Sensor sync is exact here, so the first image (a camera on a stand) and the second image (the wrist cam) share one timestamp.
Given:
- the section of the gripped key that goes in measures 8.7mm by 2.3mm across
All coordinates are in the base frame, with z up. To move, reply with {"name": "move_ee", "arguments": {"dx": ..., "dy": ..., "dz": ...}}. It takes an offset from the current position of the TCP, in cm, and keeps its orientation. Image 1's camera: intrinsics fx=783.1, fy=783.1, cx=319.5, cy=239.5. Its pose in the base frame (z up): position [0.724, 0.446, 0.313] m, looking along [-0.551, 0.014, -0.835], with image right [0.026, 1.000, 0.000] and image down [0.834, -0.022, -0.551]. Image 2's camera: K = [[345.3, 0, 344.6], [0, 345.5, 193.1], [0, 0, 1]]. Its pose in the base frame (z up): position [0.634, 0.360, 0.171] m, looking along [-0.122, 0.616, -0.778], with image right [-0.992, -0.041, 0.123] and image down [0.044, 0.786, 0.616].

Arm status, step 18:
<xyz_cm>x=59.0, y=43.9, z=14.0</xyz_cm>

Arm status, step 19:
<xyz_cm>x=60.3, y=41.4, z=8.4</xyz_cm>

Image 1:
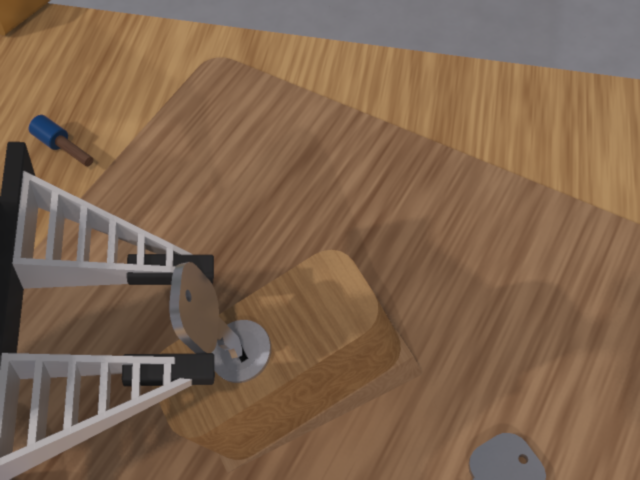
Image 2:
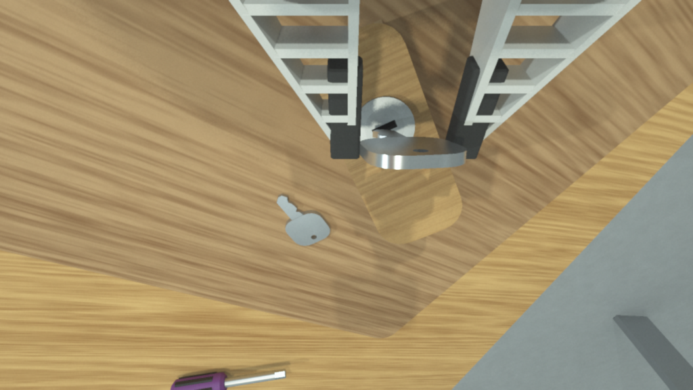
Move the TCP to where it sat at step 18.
{"name": "move_ee", "arguments": {"dx": -1.3, "dy": 2.5, "dz": 5.6}}
